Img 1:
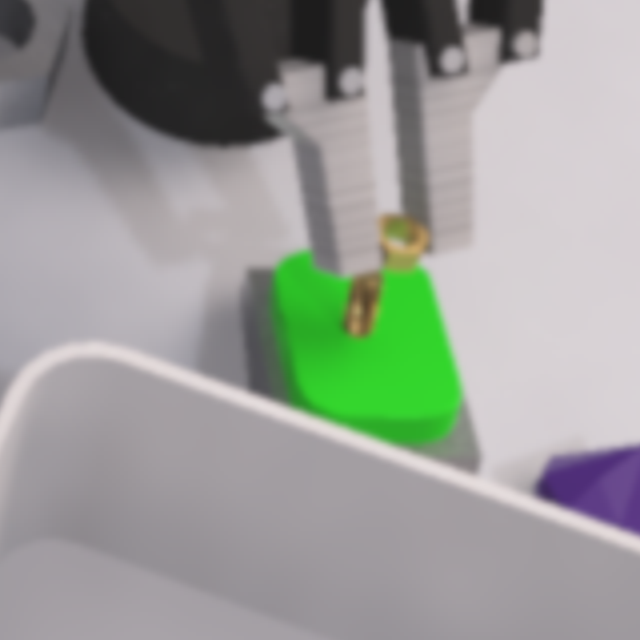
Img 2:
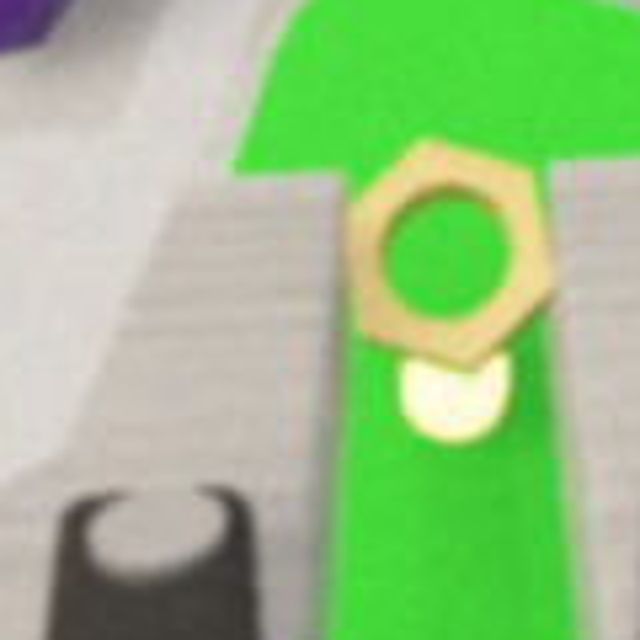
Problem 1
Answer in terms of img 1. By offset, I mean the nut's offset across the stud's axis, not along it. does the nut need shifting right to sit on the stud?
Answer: no
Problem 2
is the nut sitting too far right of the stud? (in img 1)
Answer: yes
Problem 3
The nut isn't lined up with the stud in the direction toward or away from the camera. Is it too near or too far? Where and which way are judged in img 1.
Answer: Too near
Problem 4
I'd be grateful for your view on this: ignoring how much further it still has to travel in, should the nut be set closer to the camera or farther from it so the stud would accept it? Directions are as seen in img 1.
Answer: farther
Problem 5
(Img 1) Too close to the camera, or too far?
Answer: Too close.
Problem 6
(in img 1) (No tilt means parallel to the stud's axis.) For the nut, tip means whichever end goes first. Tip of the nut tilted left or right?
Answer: Left
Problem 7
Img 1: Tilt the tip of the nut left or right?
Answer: Right
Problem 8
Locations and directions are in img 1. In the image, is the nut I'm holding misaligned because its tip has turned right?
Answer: No
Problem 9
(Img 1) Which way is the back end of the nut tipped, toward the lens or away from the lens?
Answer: Toward the lens
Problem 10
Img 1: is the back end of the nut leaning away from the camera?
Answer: no
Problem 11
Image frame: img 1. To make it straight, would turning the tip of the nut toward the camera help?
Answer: Yes
